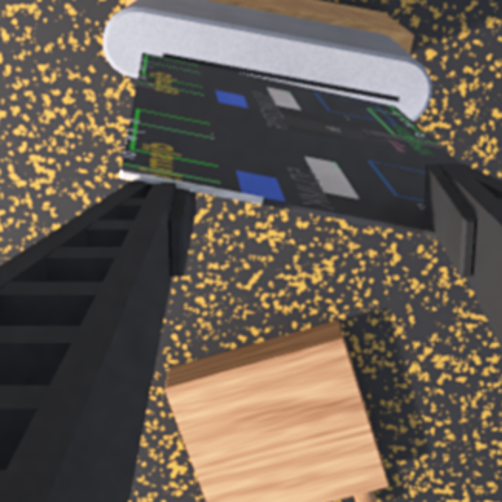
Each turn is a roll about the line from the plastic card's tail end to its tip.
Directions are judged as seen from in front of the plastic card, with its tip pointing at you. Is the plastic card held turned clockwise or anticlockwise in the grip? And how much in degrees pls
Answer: 13 degrees anticlockwise
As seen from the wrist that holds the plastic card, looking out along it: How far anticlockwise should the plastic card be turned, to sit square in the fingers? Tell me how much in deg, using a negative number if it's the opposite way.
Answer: 13
